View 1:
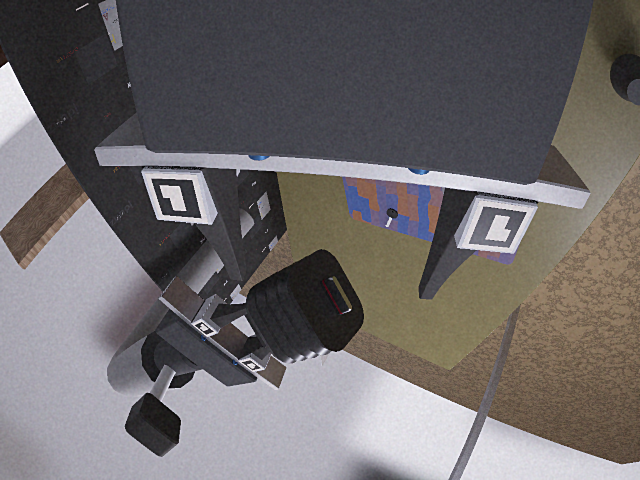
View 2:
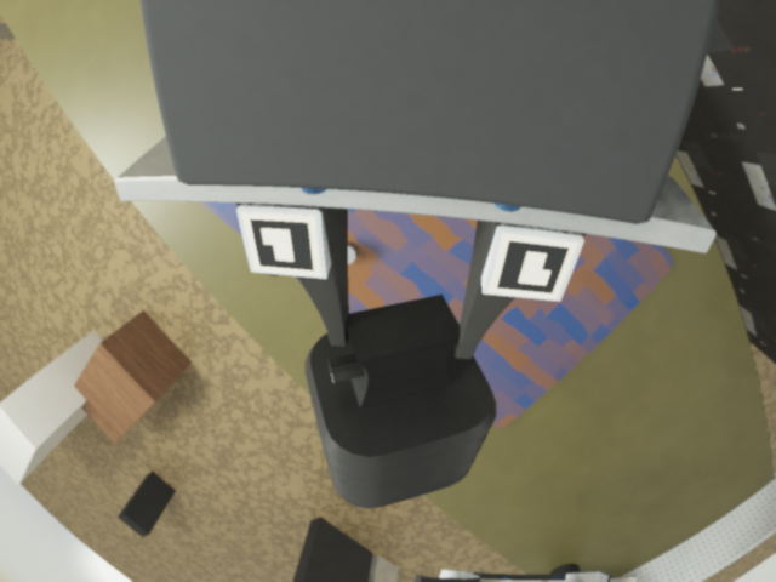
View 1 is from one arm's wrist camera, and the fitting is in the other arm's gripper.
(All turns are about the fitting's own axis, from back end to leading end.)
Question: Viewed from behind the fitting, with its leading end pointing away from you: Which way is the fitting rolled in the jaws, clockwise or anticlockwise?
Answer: Anticlockwise
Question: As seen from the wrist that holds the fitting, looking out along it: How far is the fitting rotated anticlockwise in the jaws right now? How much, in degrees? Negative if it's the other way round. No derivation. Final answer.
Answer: 24
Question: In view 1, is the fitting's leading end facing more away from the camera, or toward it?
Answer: Toward
